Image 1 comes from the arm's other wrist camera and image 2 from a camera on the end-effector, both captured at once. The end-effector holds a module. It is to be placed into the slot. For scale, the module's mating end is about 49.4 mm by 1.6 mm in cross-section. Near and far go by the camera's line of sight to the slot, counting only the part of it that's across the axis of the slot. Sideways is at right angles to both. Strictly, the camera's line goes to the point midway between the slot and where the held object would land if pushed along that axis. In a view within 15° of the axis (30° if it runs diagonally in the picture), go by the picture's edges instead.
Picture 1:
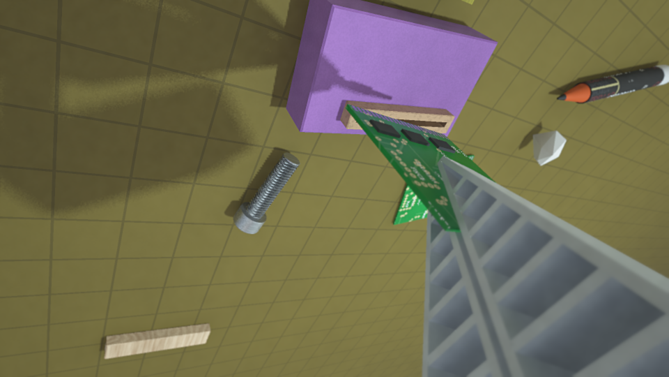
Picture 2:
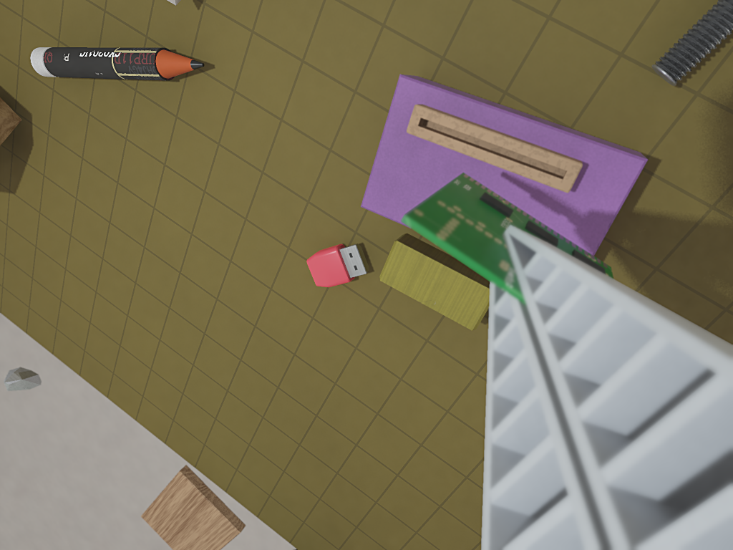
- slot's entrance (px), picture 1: (404, 122)
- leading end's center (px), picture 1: (399, 122)
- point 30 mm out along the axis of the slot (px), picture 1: (443, 161)
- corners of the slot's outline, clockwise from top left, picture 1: (357, 116), (447, 122), (444, 127), (355, 122)
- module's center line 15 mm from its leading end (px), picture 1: (421, 145)
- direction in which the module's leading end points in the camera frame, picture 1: [-0.38, -0.64, 0.66]
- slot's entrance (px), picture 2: (489, 147)
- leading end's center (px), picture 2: (533, 220)
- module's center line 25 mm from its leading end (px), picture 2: (525, 244)
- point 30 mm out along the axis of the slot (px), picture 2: (472, 158)
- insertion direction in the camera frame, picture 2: [0.38, -0.32, 0.87]
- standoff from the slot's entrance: 21.5 mm
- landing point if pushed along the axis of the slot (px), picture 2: (538, 205)
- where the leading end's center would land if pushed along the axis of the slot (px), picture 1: (372, 94)
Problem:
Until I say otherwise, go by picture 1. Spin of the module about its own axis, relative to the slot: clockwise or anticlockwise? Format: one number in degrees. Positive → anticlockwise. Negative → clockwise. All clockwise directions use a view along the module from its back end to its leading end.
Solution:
-11
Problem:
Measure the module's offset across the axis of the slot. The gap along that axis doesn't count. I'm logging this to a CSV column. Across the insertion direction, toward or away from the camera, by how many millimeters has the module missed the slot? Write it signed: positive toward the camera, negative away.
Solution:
24.9
